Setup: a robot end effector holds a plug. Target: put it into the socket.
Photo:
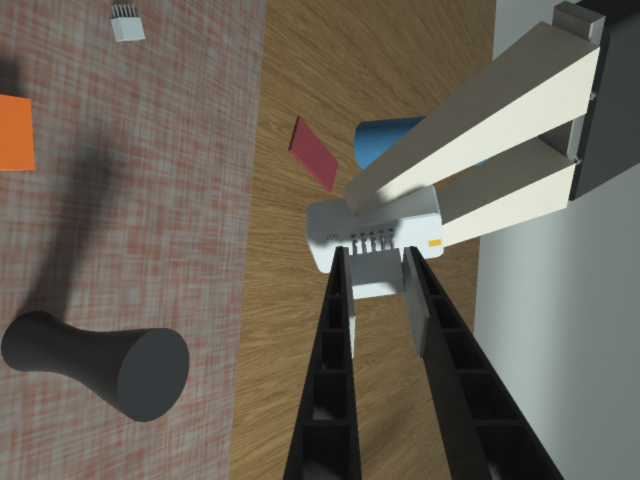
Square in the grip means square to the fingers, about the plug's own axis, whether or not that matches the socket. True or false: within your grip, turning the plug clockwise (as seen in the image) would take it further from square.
False
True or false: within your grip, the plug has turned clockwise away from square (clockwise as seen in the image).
False
